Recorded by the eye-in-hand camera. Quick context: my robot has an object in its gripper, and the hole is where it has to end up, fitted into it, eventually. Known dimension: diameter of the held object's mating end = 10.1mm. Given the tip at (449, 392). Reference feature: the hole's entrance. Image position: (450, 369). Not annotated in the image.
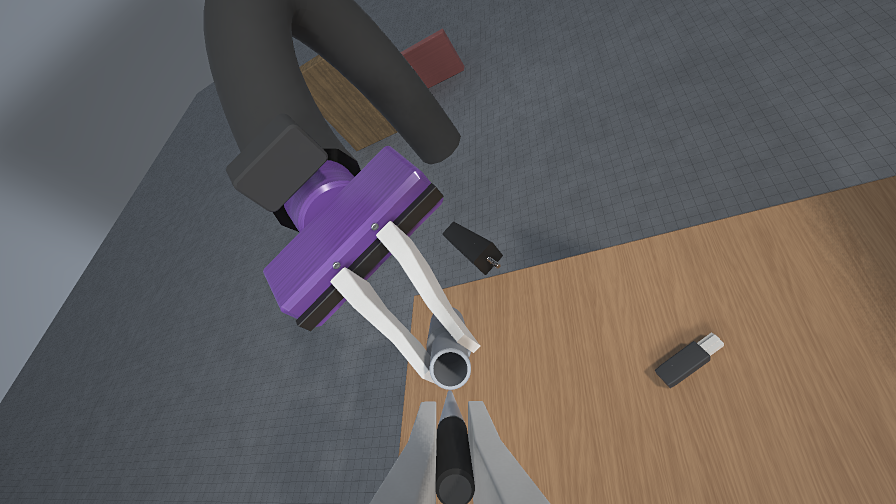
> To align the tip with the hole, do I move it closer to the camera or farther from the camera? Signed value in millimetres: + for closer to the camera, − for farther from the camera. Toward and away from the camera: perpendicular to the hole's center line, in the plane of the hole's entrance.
7
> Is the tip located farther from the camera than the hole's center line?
Yes
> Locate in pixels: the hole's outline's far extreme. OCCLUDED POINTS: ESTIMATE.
(451, 386)
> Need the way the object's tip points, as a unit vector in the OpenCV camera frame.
[-0.01, -0.01, 1.00]
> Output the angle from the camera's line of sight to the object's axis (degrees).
19.3
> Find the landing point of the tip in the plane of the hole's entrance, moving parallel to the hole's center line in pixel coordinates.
(449, 385)
